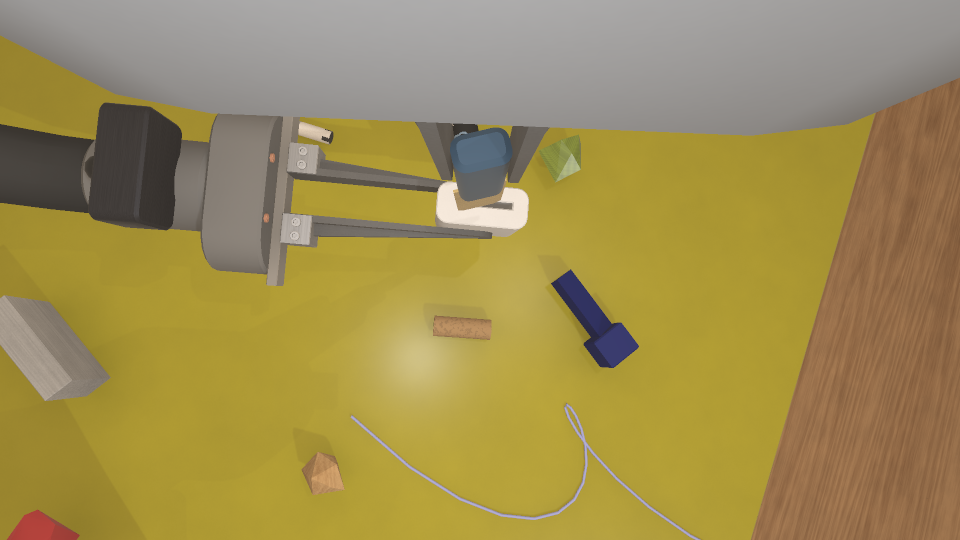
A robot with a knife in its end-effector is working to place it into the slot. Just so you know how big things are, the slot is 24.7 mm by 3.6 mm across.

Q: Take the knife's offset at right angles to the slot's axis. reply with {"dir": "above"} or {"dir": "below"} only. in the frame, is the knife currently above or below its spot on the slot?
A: {"dir": "below"}
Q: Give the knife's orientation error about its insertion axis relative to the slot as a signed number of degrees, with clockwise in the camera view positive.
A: -18°
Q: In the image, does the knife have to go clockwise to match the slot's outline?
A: Yes.
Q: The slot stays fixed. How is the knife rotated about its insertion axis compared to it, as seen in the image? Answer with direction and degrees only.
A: counterclockwise 18 degrees
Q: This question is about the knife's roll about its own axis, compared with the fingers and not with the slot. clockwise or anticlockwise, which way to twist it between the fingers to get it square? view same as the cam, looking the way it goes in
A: clockwise
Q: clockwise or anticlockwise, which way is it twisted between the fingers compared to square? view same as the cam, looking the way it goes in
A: anticlockwise
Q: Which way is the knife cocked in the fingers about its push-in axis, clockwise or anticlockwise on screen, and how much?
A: anticlockwise, 16°
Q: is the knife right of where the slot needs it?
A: no
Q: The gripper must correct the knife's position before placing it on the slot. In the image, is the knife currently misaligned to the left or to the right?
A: To the left
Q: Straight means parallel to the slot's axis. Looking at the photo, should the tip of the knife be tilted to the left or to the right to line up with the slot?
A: To the left.
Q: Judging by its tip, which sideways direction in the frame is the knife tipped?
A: Right
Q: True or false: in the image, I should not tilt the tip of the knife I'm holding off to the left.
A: False
